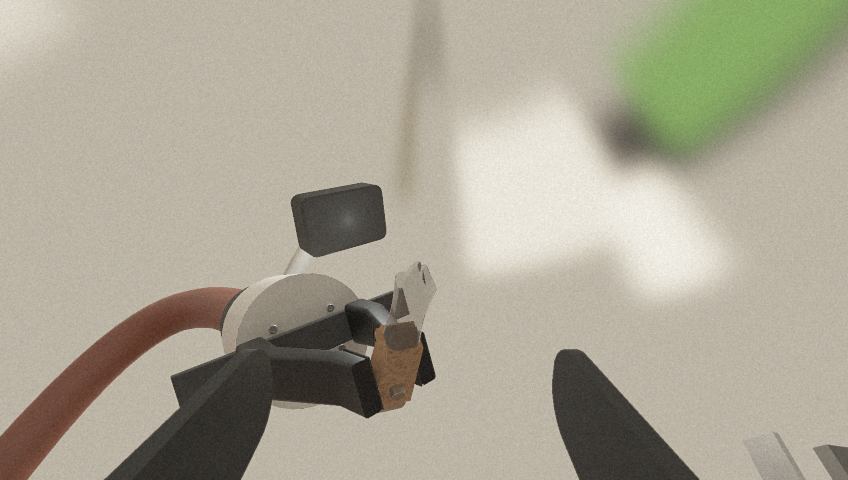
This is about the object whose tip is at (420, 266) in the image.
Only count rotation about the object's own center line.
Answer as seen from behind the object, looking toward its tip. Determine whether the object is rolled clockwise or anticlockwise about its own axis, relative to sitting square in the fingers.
Anticlockwise
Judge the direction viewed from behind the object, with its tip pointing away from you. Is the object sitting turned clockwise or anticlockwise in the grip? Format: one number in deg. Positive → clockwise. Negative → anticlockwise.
-19
